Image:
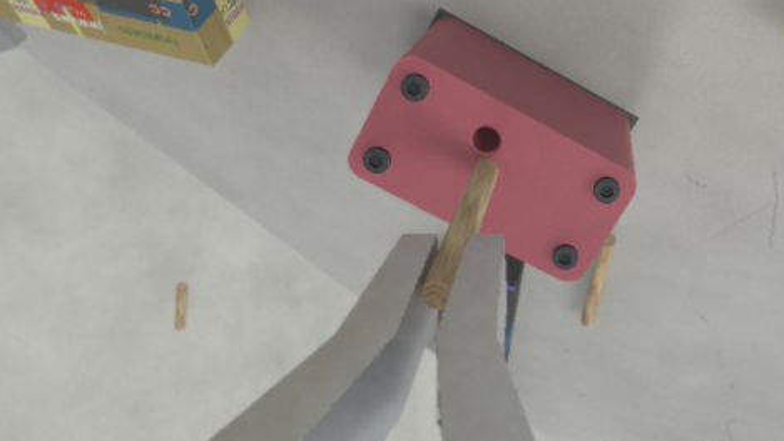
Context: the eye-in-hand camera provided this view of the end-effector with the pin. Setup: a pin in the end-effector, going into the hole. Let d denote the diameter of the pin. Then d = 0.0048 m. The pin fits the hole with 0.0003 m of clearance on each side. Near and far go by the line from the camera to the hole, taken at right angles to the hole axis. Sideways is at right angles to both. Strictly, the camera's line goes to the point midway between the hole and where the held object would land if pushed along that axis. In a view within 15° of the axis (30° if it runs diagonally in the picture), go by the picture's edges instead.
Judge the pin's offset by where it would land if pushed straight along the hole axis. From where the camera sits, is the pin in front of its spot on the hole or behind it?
behind
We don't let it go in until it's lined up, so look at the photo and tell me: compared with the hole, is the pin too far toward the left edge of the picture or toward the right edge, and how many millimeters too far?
Toward the right edge, 2.2 mm
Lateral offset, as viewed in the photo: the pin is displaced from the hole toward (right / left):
Right
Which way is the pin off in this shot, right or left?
It's off to the right.
